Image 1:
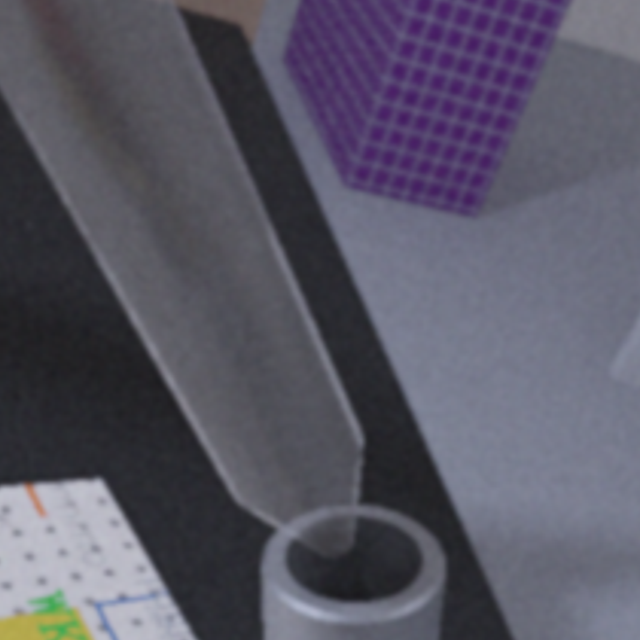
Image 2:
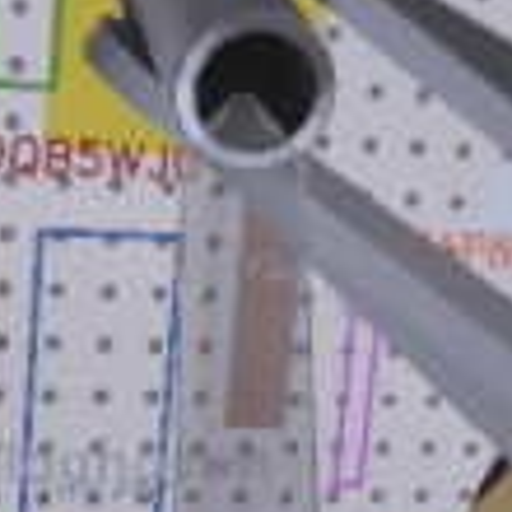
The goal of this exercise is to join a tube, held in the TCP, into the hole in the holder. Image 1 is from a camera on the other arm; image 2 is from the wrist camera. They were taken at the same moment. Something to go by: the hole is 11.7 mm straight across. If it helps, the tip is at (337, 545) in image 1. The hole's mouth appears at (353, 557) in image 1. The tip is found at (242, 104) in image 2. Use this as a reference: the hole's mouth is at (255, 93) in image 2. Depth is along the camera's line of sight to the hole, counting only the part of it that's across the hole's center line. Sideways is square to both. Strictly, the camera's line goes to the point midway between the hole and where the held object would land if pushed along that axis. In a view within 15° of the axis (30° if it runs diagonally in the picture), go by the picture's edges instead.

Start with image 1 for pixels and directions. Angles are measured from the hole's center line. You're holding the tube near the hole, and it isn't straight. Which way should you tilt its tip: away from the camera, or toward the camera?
toward
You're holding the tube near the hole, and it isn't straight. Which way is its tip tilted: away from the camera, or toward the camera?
away
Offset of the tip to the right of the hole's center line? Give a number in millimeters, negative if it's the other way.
-1
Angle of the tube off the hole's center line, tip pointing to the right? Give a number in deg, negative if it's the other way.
20
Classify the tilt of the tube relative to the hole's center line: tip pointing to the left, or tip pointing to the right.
Right
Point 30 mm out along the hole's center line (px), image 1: (367, 207)
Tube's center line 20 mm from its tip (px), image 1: (244, 360)
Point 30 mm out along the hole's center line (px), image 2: (319, 217)
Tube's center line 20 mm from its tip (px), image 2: (243, 255)
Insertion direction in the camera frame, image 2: [-0.13, -0.50, 0.85]
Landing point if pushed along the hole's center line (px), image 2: (240, 101)
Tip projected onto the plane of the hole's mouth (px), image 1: (337, 552)
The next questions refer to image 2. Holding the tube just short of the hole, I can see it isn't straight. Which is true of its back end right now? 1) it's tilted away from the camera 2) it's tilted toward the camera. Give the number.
1
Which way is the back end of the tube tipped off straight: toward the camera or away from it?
The back end is tipped away from the camera.
